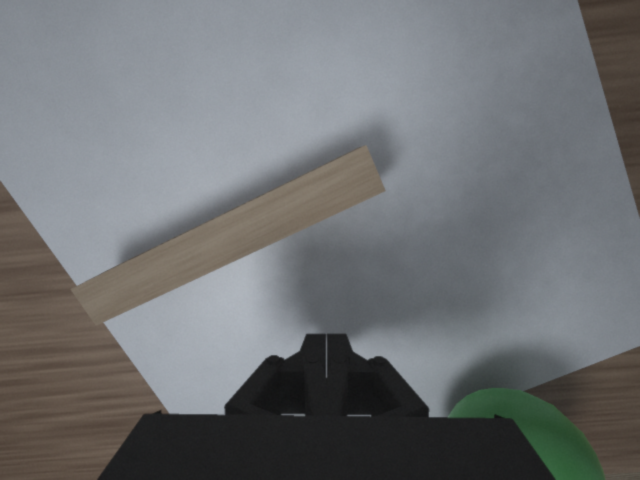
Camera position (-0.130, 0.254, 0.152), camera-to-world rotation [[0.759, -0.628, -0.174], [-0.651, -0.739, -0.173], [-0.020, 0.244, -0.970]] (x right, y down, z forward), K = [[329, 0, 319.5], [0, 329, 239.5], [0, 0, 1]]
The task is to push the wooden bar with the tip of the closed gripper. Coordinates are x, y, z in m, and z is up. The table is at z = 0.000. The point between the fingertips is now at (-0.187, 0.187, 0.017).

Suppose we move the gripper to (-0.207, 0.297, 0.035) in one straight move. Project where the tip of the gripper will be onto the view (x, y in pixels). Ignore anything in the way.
(87, 204)

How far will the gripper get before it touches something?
About 0.052 m

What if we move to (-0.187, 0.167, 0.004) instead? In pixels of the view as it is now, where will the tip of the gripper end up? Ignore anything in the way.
(352, 364)

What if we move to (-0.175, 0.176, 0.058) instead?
(374, 423)

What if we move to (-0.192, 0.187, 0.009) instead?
(319, 348)
